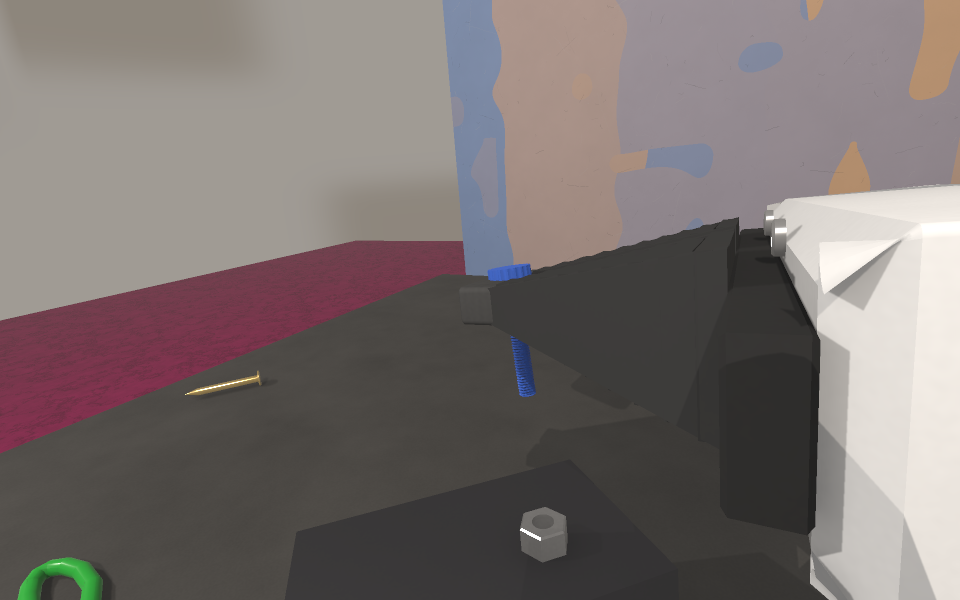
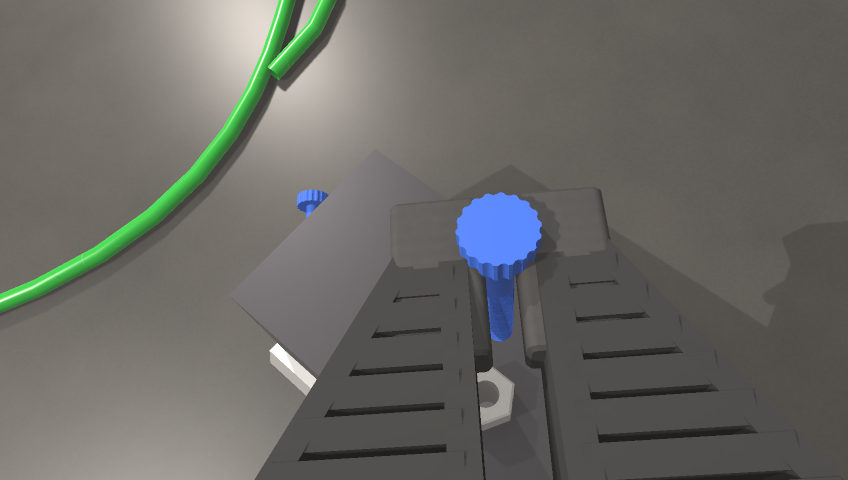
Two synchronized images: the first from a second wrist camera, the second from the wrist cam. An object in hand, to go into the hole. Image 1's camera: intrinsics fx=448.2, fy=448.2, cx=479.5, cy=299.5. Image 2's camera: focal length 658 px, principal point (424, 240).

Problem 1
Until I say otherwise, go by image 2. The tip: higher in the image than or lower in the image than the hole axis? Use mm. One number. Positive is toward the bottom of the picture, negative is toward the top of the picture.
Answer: -2.6
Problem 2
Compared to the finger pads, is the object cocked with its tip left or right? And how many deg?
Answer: 0 deg
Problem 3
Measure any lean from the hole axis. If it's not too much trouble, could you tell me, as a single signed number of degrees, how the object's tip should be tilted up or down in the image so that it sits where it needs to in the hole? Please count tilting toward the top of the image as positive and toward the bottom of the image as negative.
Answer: +4°
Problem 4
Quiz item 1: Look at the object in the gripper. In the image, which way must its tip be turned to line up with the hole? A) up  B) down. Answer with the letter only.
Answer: A
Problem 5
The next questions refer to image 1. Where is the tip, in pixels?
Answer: (527, 393)
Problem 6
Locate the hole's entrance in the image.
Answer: (543, 521)
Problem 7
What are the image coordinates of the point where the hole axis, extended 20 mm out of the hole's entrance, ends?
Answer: (535, 442)
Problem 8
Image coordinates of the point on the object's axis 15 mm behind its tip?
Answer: (518, 330)
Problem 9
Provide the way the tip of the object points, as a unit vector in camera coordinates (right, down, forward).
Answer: [0.16, 0.98, 0.14]
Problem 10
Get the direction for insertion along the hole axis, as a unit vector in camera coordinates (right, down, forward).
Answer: [0.10, 0.98, 0.17]
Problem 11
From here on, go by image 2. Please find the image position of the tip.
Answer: (499, 329)
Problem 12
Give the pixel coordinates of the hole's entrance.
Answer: (485, 394)
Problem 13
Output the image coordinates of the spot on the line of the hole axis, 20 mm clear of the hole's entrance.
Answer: (482, 365)
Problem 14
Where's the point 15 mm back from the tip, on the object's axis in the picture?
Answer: (499, 285)
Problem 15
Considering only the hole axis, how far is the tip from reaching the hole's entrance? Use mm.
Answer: 30.2 mm
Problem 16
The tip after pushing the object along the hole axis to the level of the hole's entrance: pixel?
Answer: (500, 380)
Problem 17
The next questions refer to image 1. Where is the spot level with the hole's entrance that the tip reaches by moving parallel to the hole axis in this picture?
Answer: (538, 511)
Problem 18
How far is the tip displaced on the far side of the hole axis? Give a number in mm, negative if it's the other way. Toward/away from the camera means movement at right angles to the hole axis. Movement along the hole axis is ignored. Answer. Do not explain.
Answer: 3.8
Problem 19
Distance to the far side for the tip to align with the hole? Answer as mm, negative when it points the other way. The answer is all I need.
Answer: -3.8
